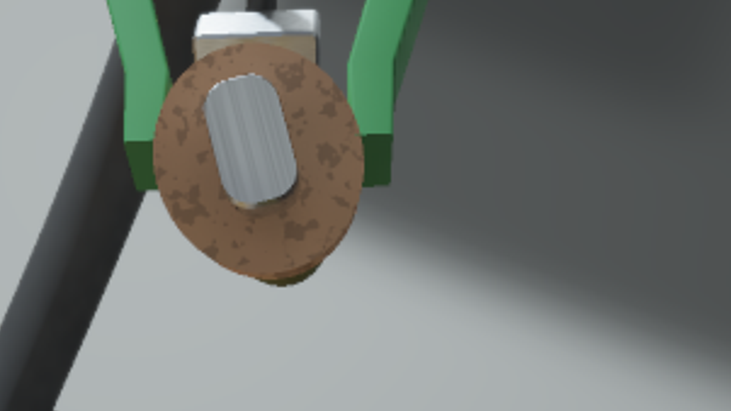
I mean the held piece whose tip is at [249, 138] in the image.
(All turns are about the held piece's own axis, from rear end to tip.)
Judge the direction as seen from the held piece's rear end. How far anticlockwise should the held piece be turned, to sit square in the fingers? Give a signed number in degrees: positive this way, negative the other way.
13
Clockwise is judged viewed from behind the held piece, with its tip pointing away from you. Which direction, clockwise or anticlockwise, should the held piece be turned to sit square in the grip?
anticlockwise
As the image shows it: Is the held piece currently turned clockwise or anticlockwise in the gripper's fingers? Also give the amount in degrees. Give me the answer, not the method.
anticlockwise, 13°
